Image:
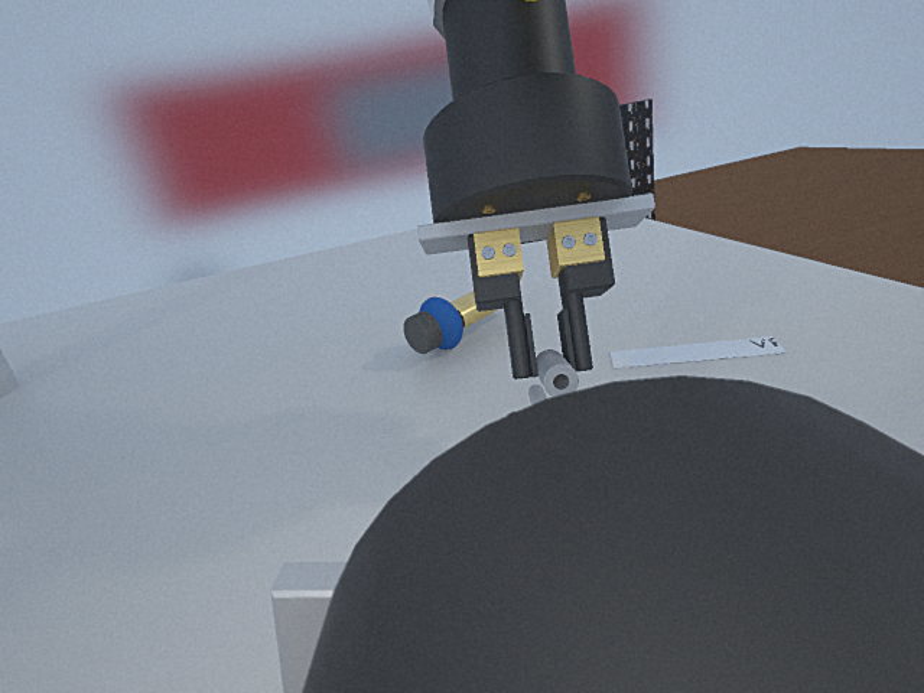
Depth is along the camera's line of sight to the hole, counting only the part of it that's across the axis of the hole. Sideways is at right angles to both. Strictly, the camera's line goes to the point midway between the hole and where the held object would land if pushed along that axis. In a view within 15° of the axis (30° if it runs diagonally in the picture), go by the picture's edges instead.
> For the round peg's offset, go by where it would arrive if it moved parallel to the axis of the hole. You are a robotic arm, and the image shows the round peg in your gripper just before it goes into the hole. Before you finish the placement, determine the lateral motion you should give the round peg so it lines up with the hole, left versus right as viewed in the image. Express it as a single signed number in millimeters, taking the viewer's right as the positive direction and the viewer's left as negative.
+9.0 mm
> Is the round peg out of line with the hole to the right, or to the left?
left
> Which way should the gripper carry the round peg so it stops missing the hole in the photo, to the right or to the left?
It should carry it to the right.
